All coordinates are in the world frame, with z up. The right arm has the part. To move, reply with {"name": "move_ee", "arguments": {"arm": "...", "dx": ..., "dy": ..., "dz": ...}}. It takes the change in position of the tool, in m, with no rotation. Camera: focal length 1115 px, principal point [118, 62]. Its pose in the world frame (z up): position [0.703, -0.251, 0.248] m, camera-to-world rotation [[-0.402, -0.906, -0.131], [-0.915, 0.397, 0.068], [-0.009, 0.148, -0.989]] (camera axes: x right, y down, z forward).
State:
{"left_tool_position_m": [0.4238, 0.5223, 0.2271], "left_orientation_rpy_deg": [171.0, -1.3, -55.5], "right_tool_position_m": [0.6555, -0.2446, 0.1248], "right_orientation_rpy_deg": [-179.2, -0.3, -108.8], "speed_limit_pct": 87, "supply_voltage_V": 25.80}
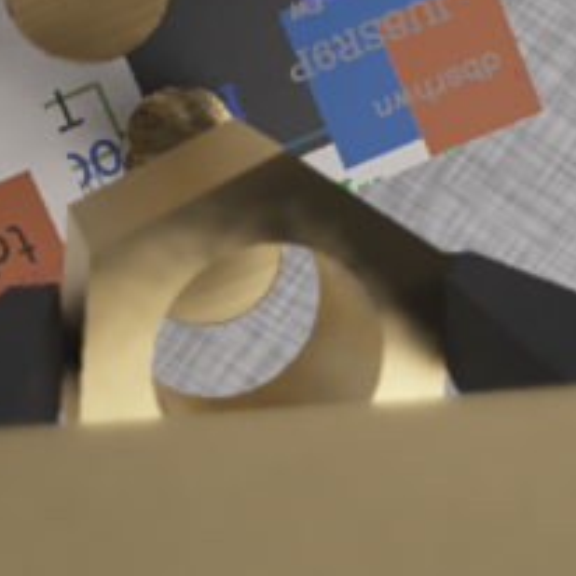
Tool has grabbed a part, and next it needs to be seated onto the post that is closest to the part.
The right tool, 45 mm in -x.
{"name": "move_ee", "arguments": {"arm": "right", "dx": -0.0450, "dy": 0.0000, "dz": 0.0000}}
